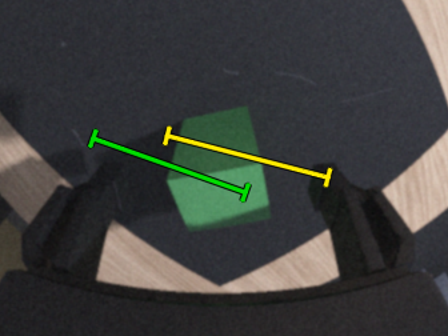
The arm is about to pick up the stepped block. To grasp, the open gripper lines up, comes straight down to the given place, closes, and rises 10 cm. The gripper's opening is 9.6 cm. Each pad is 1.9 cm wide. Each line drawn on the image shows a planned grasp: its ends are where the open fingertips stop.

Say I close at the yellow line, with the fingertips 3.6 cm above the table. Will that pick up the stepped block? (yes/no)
yes
